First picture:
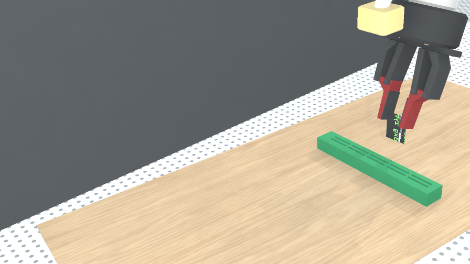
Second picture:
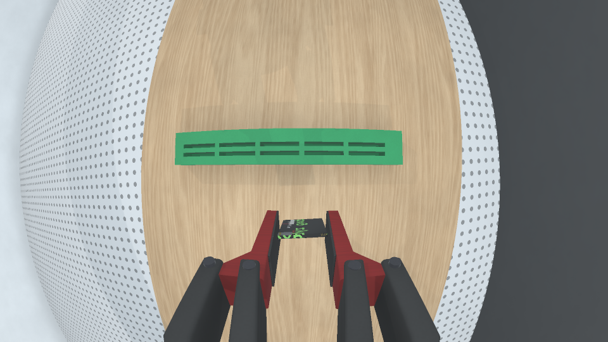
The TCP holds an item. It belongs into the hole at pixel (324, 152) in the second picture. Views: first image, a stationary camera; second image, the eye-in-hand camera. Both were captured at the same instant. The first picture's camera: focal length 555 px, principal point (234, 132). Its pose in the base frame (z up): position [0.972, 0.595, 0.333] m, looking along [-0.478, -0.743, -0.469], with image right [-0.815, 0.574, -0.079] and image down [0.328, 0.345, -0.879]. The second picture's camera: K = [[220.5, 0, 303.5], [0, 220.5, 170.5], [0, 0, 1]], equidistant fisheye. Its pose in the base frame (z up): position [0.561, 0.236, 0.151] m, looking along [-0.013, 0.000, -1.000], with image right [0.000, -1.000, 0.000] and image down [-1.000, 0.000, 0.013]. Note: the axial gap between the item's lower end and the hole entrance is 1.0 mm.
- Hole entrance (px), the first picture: (360, 149)
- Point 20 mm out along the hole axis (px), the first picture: (360, 133)
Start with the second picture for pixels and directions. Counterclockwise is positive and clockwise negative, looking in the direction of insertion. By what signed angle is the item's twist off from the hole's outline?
+3°
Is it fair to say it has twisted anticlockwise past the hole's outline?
Yes
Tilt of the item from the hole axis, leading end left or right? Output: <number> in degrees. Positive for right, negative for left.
0
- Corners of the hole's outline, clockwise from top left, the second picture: (304, 150), (343, 151), (343, 155), (304, 155)
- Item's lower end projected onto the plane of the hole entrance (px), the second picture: (302, 220)
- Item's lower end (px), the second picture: (302, 220)
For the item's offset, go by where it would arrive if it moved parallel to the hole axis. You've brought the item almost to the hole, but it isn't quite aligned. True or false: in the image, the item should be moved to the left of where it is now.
False
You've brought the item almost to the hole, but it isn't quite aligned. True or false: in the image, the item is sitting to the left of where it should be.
True
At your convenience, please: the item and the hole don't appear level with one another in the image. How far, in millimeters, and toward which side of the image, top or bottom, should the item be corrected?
Toward the top, 42.0 mm
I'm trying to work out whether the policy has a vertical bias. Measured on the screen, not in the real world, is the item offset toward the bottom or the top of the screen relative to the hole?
Bottom
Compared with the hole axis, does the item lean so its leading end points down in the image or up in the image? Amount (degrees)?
0°
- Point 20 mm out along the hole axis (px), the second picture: (327, 150)
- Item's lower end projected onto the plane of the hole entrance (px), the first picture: (395, 140)
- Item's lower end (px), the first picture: (395, 140)
